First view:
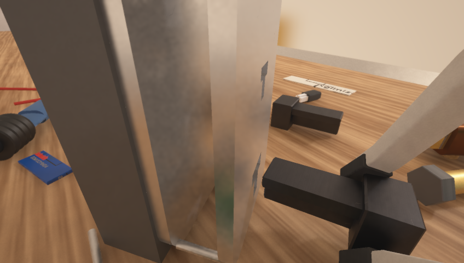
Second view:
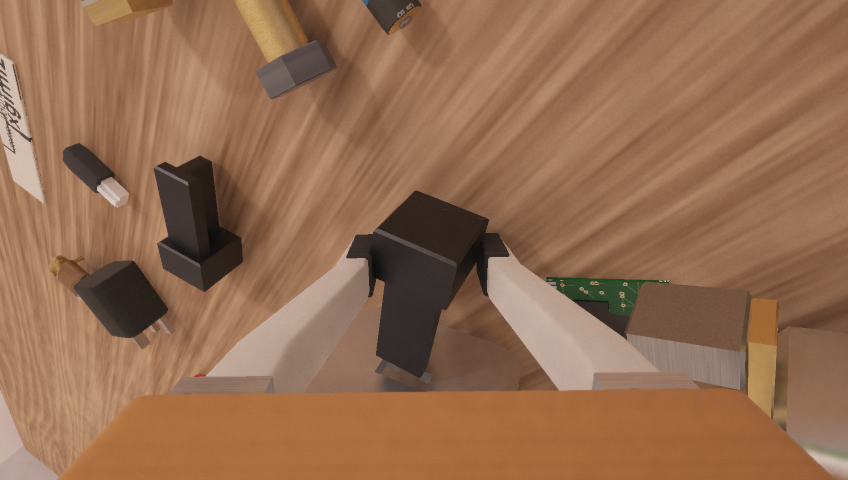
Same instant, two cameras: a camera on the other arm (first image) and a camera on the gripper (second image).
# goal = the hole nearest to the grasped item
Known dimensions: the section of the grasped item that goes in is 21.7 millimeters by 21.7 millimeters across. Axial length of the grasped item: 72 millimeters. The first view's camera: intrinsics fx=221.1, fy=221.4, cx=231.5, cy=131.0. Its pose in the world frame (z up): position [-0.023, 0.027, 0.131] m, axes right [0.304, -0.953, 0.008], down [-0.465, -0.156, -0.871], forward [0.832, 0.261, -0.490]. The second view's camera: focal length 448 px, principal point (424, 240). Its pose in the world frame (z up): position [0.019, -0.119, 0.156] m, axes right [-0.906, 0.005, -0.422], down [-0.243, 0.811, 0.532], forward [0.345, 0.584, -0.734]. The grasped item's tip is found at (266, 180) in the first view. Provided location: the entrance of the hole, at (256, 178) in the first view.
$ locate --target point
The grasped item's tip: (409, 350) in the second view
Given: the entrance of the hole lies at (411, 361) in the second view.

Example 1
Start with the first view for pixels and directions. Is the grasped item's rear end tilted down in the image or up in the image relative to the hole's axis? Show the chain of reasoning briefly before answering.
Tip at (266, 180)
50 mm back along its center line: (357, 210)
If it were straight, that would be at (356, 199)
The difference has a component of 10.4 px down in the image
At about 1.9 px/mm, that's 10.4 / 1.9 = 5.5 mm
Its rear end leans asin(5.5 / 50) = 6° that way, so its tip points up in the image
Answer: down

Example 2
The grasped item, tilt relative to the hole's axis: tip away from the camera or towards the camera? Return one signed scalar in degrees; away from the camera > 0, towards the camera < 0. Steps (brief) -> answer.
Tip at (266, 180)
50 mm back along its center line: (357, 210)
If it were straight, that would be at (356, 199)
The difference has a component of 3.5 px towards the camera
At about 0.6 px/mm, that's 3.5 / 0.6 = 5.8 mm
Its rear end leans asin(5.8 / 50) = 7° that way, so its tip points away from the camera
Answer: 7

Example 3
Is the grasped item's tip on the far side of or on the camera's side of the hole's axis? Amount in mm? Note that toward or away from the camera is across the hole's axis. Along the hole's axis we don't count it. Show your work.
The first view: tip at (266, 180), hole at (256, 178)
The second view: tip at (409, 350), hole at (411, 361)
Let g be the gap along the axis, d the offset away from the first view's camera, and s the offset downward in the first view
s ≈ -0.3 mm
In the first view it looks 6.5 mm out along the axis: 0.99 g + 0.12 d = 6.5
In the second view it looks 4.7 mm out along the axis: 0.63 g + 0.72 d + 0.28 s = 4.7
Solving: g = 6.4 mm, d = 1.0 mm
Answer: far side, 1.0 mm
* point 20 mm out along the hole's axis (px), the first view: (289, 185)
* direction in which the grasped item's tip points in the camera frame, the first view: [-0.89, -0.23, 0.39]
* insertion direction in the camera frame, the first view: [-0.95, -0.16, 0.26]
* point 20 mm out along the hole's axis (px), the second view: (410, 330)
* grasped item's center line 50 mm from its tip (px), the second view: (425, 268)
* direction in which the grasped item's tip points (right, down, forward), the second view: [-0.14, 0.76, 0.63]
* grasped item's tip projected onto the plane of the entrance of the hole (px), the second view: (409, 359)
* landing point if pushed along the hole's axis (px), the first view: (256, 177)
